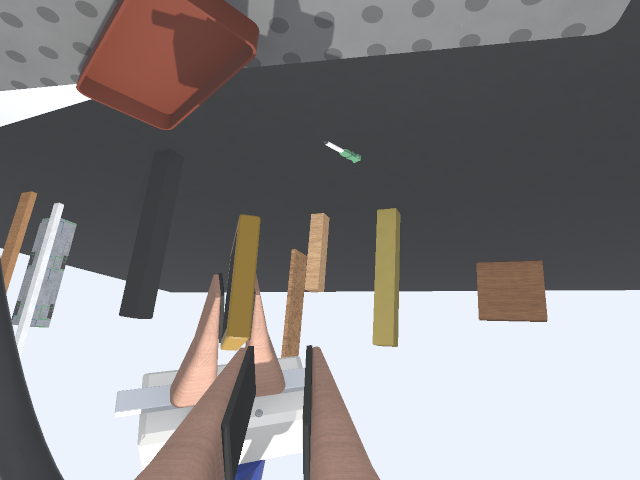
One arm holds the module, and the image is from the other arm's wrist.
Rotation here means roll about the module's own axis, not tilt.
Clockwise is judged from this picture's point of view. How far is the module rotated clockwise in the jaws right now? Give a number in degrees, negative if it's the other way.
9

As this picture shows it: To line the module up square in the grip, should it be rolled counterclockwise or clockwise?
Counterclockwise

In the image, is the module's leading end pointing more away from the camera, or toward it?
Toward

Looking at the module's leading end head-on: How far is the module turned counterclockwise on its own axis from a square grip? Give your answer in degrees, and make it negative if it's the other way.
-9

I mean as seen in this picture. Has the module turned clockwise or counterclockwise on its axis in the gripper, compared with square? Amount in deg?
9° clockwise
